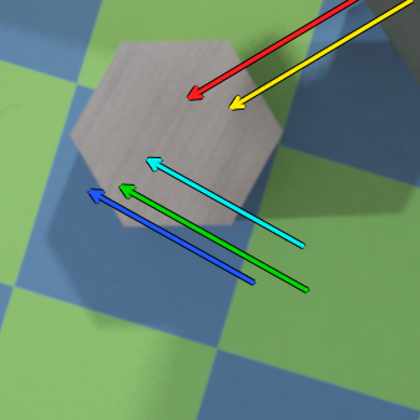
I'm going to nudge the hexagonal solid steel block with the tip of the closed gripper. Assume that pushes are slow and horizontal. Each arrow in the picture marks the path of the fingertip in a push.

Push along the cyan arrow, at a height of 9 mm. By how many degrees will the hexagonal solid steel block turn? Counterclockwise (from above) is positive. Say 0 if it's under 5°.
-39
